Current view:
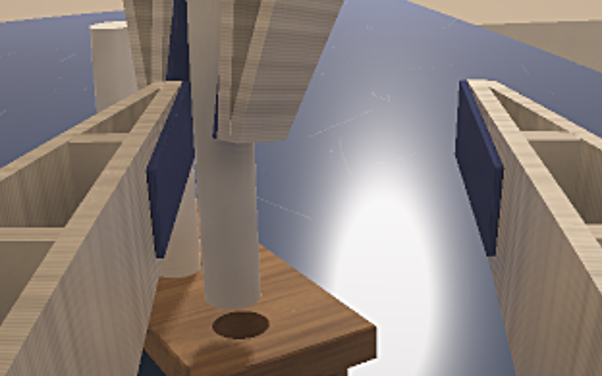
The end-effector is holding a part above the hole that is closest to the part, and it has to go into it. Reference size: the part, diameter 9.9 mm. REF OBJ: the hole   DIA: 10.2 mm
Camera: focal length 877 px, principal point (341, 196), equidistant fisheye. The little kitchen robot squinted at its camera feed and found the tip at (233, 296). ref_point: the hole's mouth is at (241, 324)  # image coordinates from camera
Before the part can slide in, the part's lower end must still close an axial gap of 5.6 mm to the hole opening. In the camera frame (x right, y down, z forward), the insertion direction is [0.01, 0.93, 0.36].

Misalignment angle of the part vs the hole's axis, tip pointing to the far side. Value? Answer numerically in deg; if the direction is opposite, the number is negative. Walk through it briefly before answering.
Tip at (233, 296)
50 mm back along its center line: (218, 10)
If it were straight, that would be at (218, 10)
The difference has a component of 0.0 px to the near side
At about 0.94 px/mm, that's 0.0 / 0.94 = 0.0 mm
Its upper end leans asin(0.0 / 50) = 0° that way
Answer: 0

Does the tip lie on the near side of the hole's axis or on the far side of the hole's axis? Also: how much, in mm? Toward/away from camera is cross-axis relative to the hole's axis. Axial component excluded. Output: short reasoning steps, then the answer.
Tip at (233, 296), hole at (241, 324)
Gap along the axis ≈ 5.6 mm
Pushed straight in, it lands at (234, 323)
Its miss has a component of 1.4 px to the far side
Scale that way ≈ 2.72 px/mm
Offset = 1.4 / 2.72 = 0.5 mm
Answer: far side, 0.5 mm

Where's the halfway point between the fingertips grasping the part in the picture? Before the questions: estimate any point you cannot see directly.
(213, 132)

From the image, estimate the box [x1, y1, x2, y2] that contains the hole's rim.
[212, 311, 269, 339]

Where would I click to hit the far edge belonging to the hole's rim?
(240, 311)

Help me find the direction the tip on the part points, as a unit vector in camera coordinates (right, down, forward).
[0.01, 0.93, 0.36]

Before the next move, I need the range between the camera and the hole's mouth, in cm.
15.7 cm

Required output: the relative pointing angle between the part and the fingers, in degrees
12 degrees

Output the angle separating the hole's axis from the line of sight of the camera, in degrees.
61 degrees

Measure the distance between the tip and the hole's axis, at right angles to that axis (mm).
1.2 mm
